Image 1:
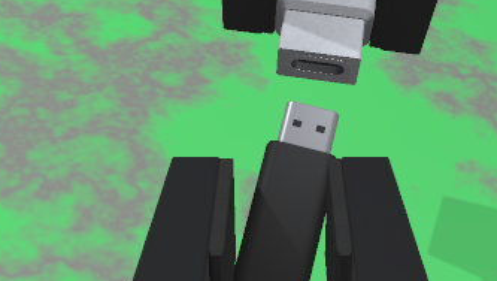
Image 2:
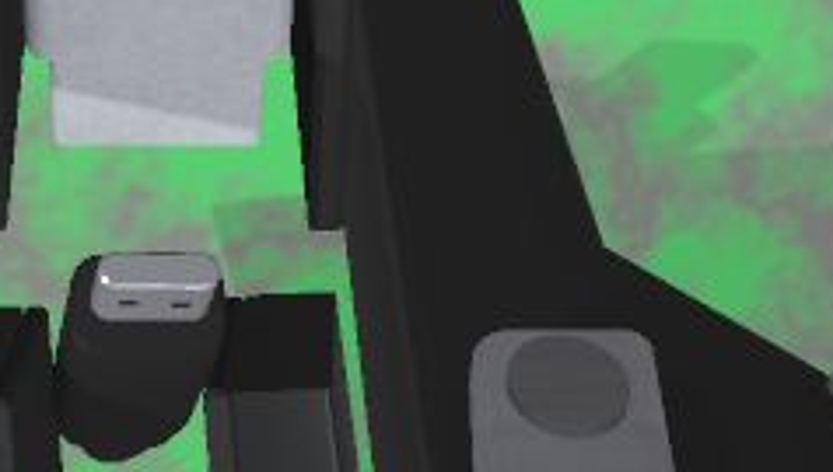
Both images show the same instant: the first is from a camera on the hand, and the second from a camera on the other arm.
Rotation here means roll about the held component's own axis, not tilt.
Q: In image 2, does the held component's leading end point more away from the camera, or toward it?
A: toward
